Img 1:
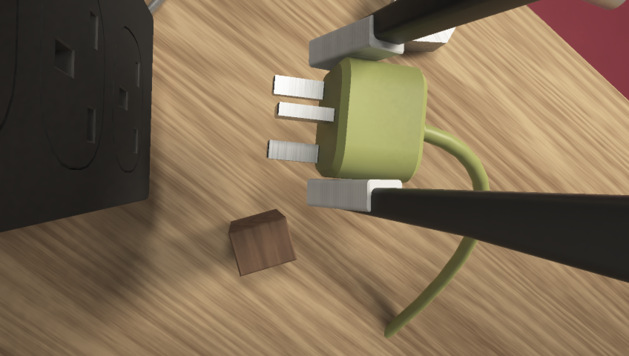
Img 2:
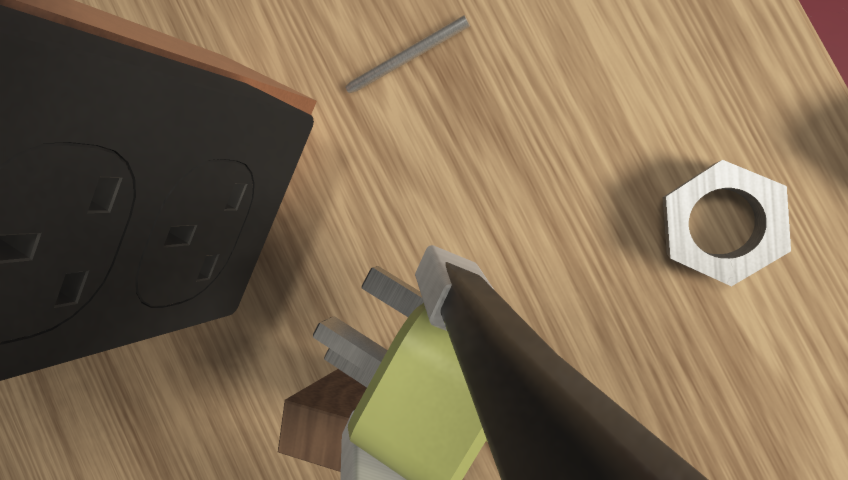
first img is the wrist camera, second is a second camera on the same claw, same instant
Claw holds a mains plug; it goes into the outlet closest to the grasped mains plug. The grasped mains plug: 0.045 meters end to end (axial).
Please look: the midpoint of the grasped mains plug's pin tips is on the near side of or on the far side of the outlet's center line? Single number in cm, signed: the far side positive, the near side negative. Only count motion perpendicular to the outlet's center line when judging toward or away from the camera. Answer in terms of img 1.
0.0

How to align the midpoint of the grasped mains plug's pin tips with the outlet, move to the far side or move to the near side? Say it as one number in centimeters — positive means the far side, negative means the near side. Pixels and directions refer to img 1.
0.0

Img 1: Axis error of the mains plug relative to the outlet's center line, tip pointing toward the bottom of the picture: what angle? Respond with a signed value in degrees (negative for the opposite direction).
-4

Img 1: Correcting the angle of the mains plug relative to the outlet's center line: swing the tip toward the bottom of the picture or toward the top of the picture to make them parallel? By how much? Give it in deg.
4° down

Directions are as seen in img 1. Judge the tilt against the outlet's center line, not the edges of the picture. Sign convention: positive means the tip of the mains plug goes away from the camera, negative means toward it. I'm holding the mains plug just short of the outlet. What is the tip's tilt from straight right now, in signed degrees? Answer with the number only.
-2

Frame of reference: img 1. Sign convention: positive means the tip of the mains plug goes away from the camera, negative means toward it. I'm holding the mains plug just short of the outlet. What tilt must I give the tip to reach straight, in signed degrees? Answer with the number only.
2

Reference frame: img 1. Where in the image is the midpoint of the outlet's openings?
(129, 102)

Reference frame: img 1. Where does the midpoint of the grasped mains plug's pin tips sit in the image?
(272, 113)

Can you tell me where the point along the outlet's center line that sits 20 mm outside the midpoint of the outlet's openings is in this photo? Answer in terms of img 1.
(196, 105)

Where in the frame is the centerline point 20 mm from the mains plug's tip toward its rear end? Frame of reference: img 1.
(333, 120)

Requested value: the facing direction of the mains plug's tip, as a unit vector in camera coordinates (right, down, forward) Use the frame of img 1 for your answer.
[-0.97, -0.09, -0.21]

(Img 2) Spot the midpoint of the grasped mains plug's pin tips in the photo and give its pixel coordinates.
(334, 319)

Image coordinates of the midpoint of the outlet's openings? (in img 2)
(199, 234)

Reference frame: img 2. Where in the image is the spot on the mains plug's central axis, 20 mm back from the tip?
(402, 362)

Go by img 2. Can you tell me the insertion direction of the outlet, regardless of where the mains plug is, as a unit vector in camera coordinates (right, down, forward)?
[-0.86, -0.45, 0.24]

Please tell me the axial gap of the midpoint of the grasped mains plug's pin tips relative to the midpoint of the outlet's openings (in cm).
4.4

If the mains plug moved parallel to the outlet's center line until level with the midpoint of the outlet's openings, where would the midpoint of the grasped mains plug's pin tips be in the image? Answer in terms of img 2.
(197, 239)

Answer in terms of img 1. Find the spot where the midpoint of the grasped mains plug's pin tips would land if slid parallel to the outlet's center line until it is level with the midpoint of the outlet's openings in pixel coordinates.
(129, 106)
